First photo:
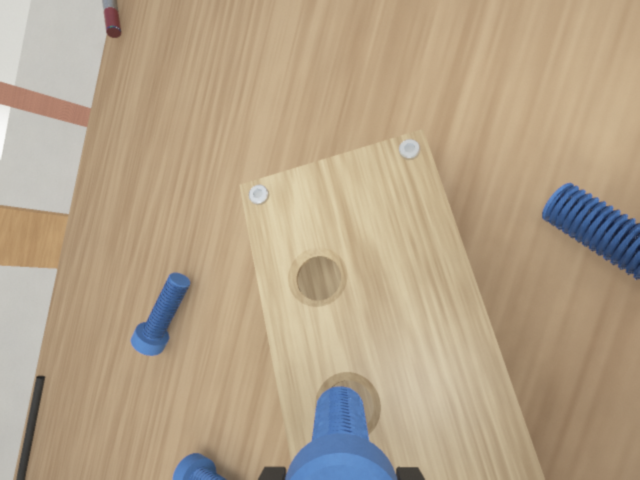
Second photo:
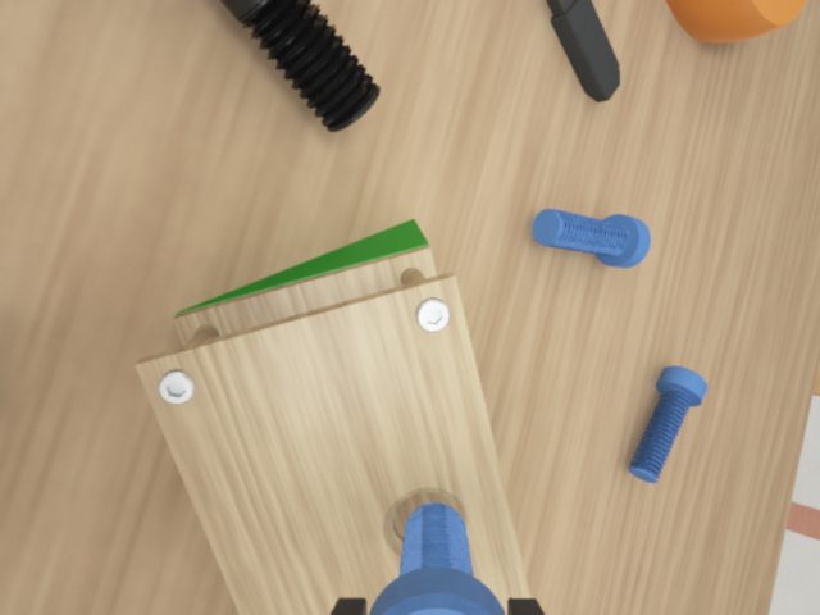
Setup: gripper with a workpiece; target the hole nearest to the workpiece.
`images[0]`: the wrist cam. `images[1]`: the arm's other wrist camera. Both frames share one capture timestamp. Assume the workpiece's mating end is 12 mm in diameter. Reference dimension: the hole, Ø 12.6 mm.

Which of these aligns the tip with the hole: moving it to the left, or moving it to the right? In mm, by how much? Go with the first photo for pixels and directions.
1.4 mm right

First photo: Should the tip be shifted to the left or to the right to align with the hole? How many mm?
1.4 mm right

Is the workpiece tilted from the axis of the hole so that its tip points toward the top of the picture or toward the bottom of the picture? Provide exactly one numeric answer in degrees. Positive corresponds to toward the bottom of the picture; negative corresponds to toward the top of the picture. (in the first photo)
-17

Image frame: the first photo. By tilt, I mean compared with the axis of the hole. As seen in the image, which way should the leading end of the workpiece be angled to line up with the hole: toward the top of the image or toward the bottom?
bottom

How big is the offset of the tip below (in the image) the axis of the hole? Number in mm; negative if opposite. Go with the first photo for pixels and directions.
0.6

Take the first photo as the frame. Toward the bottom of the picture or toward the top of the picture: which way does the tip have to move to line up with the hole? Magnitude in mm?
0.6 mm up

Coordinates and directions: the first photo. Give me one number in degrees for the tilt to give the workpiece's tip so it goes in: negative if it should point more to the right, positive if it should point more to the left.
-9°

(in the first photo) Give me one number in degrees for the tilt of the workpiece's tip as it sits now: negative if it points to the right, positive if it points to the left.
+9°
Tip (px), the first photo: (339, 409)
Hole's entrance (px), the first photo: (347, 406)
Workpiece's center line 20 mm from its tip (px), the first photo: (340, 443)
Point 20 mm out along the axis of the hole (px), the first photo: (333, 409)
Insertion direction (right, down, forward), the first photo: [0.20, 0.29, 0.94]
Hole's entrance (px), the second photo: (425, 525)
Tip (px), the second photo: (435, 532)
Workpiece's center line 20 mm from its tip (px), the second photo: (436, 577)
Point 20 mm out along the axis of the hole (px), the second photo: (444, 600)
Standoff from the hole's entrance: 3.3 mm
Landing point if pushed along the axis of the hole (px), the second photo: (432, 521)
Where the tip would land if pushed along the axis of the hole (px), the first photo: (342, 409)

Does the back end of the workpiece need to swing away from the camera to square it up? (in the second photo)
Yes

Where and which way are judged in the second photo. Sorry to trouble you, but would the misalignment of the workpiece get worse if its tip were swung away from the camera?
Yes

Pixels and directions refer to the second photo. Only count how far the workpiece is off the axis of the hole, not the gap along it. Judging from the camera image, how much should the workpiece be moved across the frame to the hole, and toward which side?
1.5 mm toward the left

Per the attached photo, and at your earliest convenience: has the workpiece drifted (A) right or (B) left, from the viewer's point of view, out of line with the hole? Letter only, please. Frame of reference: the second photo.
A
